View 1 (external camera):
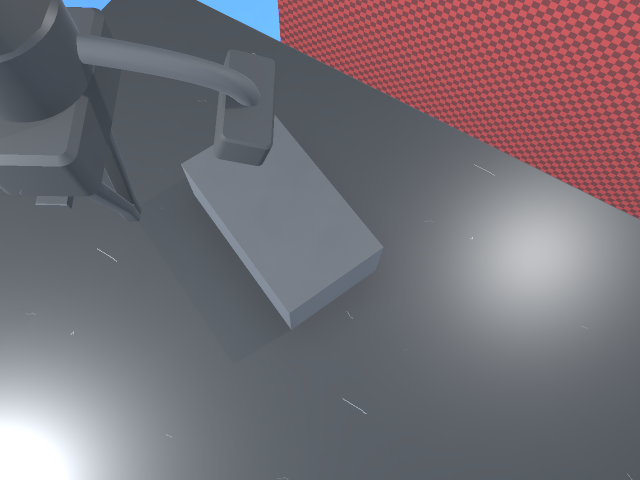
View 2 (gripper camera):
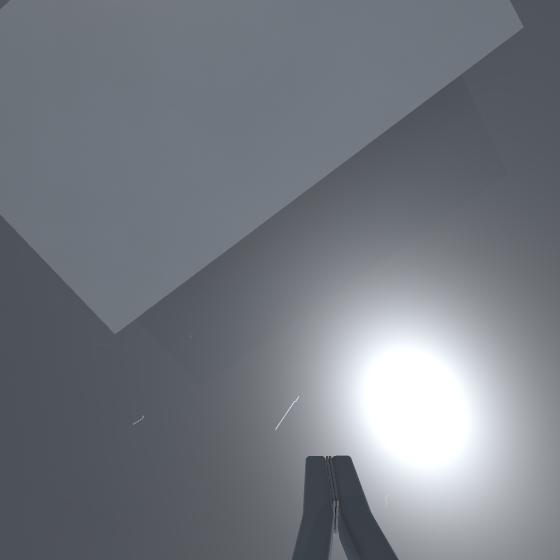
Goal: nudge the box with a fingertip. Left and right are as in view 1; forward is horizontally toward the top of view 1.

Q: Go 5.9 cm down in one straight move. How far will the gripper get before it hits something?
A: All the way
